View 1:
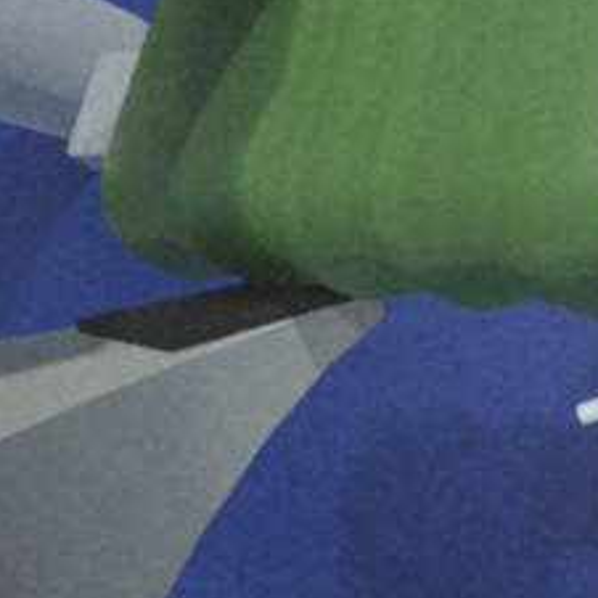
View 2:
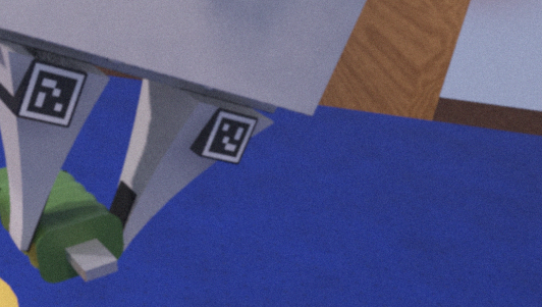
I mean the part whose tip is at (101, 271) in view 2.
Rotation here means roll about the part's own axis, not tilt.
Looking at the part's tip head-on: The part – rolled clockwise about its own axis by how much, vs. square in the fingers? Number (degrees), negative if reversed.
-26
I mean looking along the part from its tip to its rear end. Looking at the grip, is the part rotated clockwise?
no
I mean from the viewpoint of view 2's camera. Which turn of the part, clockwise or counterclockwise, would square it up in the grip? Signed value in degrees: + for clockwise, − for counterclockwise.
26
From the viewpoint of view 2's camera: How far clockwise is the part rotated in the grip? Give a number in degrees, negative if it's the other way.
-26
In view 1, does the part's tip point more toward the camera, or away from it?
away
